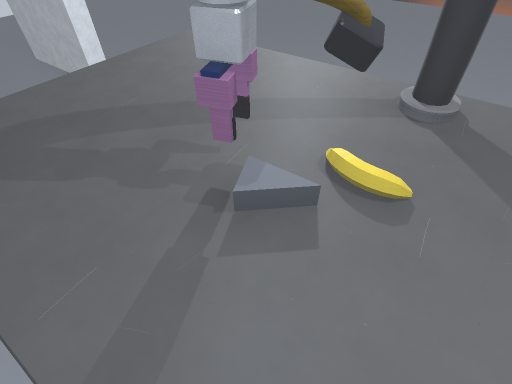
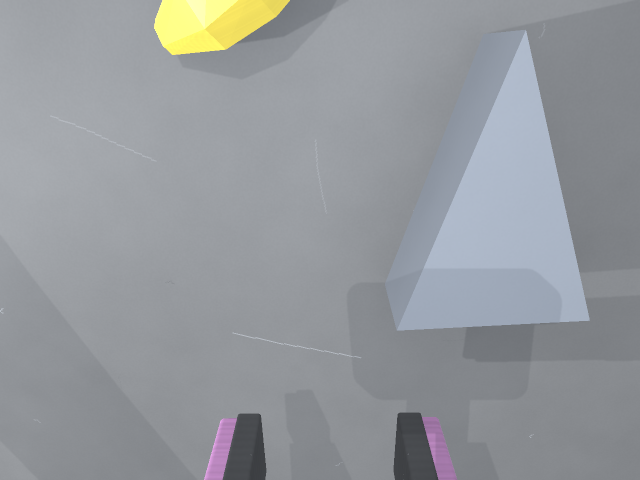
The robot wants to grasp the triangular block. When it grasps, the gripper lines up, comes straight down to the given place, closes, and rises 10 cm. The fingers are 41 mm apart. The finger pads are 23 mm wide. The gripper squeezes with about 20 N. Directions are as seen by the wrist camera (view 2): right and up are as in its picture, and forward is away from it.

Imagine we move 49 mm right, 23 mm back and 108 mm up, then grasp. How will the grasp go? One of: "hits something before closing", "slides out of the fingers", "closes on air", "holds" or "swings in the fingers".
holds
